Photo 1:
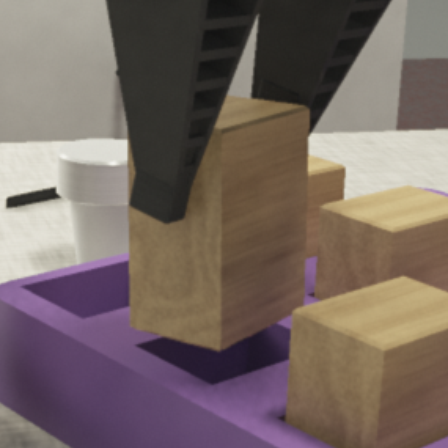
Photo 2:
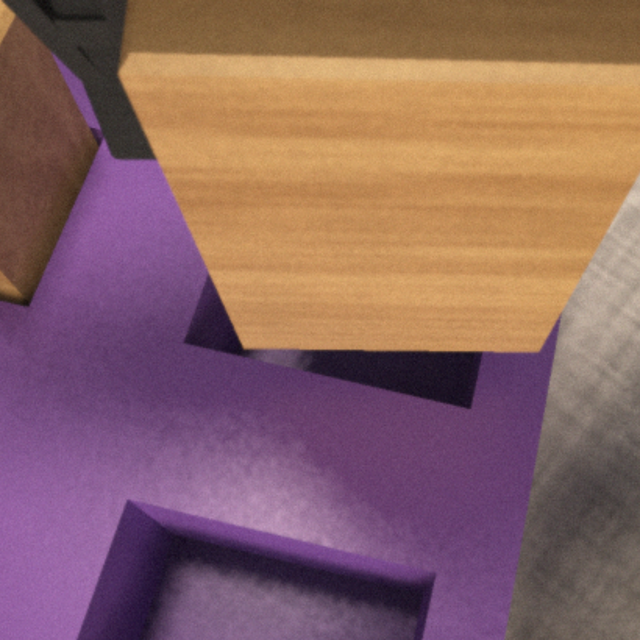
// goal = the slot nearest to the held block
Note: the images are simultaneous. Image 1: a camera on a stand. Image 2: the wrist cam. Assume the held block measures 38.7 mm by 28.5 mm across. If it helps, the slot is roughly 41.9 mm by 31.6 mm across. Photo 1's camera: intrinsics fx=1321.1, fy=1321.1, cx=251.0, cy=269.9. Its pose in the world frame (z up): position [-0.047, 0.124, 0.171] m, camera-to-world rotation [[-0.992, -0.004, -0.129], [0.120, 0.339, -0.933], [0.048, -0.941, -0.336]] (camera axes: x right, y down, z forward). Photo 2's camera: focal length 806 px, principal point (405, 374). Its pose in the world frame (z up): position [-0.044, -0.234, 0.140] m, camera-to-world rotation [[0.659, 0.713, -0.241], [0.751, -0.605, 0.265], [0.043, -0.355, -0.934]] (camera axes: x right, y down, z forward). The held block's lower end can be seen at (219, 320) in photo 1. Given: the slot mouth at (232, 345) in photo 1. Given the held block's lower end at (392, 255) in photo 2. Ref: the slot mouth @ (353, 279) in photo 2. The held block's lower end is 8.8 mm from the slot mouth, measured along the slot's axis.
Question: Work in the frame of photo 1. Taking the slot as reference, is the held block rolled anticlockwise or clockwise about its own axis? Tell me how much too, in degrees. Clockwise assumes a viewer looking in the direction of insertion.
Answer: 13.0° anticlockwise
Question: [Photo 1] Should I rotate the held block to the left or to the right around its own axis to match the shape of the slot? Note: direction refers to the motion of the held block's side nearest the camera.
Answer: left
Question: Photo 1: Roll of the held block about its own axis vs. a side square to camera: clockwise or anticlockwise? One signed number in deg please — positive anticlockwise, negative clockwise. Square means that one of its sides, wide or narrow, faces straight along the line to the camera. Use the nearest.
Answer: -35.4
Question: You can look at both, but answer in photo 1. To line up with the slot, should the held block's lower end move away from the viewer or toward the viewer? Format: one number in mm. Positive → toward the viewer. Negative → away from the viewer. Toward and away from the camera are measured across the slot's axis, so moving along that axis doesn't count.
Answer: -4.1
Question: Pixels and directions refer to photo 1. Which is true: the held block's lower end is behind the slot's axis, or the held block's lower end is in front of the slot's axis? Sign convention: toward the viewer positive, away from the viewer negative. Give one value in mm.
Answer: 4.1
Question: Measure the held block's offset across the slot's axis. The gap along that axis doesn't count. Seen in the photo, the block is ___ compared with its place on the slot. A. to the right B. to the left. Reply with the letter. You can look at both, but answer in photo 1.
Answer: B
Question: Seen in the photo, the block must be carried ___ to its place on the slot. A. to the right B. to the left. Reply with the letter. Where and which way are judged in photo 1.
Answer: A
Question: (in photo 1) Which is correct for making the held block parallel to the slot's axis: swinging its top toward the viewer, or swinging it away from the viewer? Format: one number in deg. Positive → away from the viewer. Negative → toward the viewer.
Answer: -1.9
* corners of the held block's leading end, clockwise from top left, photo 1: (135, 329), (218, 292), (299, 311), (219, 351)
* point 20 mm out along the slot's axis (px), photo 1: (235, 275)
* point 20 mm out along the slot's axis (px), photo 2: (350, 204)
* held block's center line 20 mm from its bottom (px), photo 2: (395, 176)
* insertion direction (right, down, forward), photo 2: [-0.04, 0.36, 0.93]
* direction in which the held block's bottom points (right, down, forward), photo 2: [-0.03, 0.31, 0.95]
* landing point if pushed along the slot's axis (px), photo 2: (391, 284)
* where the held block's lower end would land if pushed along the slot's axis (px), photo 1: (217, 351)
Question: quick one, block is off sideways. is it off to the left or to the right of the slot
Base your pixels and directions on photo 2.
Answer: to the right
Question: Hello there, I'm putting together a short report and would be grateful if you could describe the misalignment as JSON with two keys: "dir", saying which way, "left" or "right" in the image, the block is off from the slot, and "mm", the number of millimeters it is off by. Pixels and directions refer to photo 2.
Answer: {"dir": "right", "mm": 5.6}
